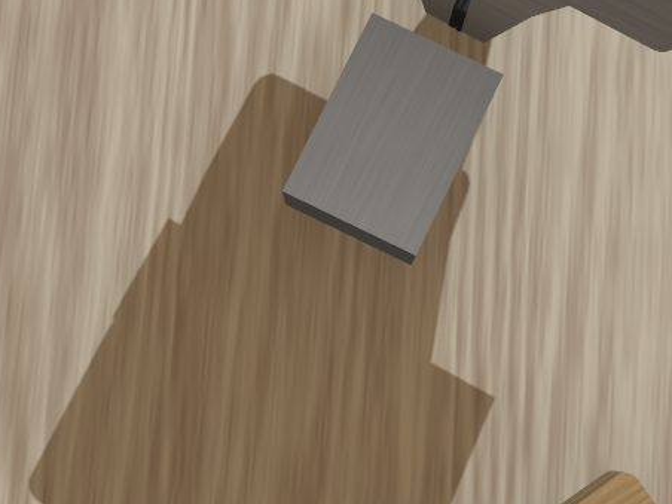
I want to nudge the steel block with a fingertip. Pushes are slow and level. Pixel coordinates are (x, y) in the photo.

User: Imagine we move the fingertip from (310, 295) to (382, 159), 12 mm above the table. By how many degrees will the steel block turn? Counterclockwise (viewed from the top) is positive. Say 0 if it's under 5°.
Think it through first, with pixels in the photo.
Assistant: In the photo, it goes mostly up.
The center of mass is at (391, 141).
The push's line passes through the center of mass.
Pushing up, through the center of mass, slides it with almost no turn.
Answer: 0
